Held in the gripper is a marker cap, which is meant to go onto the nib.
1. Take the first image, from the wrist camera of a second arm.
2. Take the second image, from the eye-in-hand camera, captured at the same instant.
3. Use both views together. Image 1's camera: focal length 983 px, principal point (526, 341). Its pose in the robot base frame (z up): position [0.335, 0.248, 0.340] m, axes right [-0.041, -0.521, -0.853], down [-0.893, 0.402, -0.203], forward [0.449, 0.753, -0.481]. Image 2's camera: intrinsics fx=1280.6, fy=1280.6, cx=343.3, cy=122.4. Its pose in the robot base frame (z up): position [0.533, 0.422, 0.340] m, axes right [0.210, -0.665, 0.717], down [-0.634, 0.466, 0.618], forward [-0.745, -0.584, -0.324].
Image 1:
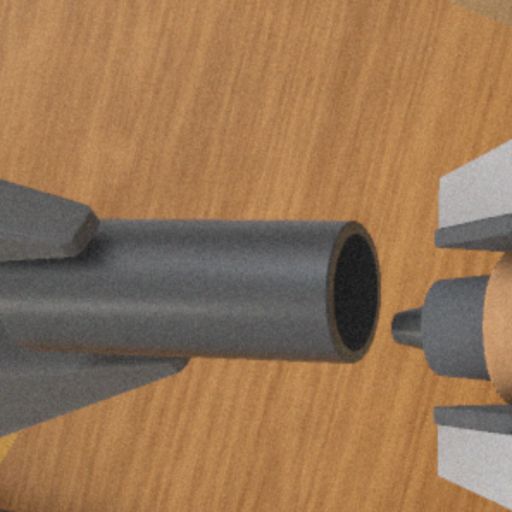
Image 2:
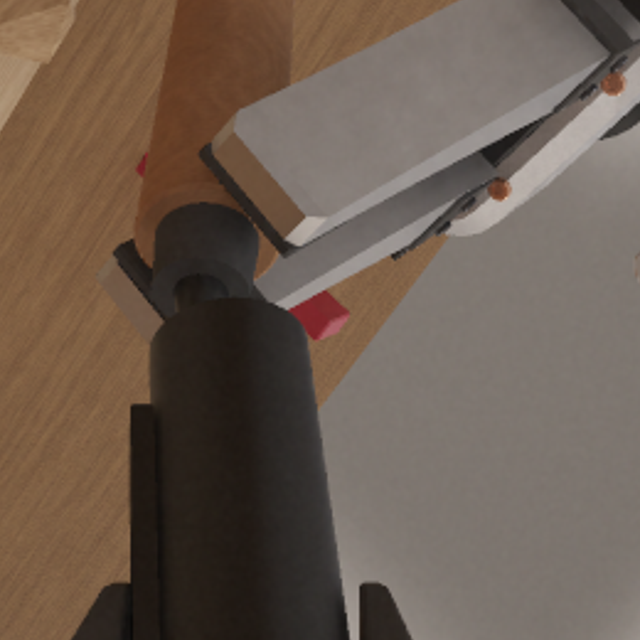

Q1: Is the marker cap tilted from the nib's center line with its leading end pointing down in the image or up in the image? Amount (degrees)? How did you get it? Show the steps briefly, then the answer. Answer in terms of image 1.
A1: Leading end at (356, 292)
30 mm back along its center line: (151, 287)
If it were straight, that would be at (170, 295)
The difference has a component of 8.0 px up in the image
At about 7.16 px/mm, that's 8.0 / 7.16 = 1.1 mm
Its tail end leans asin(1.1 / 30) = 2° that way, so its leading end points down in the image
Answer: 2° down
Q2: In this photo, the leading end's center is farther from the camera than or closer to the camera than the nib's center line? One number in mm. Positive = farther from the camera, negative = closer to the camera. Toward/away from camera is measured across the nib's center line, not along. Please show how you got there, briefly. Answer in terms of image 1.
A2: Image 1: leading end at (356, 292), nib at (398, 328)
Image 2: leading end at (228, 348), nib at (196, 330)
Let g be the gap along the axis, d the offset away from image 1's camera, and s the offset downward in image 1
s ≈ -4.7 mm
In image 1 it looks 5.4 mm out along the axis: 0.89 g - 0.46 d - 0.01 s = 5.4
In image 2 it looks 4.0 mm across the axis (right is positive): -0.87 d - 0.5 s = 4.0
Solving: g = 5.0 mm, d = -1.9 mm
Answer: -1.9
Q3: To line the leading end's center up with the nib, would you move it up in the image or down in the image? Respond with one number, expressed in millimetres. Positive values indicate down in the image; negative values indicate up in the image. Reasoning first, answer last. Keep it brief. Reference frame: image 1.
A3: Leading end at (356, 292), nib at (398, 328)
Gap along the axis ≈ 5.1 mm
Pushed straight on, it lands at (391, 292)
Its miss has a component of 36.1 px up in the image
Scale that way ≈ 7.66 px/mm
Offset = 36.1 / 7.66 = 4.7 mm
Answer: 4.7
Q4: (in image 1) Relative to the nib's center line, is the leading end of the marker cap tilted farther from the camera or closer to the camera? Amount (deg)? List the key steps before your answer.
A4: Leading end at (356, 292)
30 mm back along its center line: (151, 287)
If it were straight, that would be at (170, 295)
The difference has a component of 20.6 px closer to the camera
At about 4.95 px/mm, that's 20.6 / 4.95 = 4.2 mm
Its tail end leans asin(4.2 / 30) = 8° that way, so its leading end points farther from the camera
Answer: 8° farther
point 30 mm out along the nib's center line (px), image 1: (209, 328)
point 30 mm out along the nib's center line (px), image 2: (170, 544)
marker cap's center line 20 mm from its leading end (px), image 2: (240, 495)
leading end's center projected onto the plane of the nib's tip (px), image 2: (231, 316)
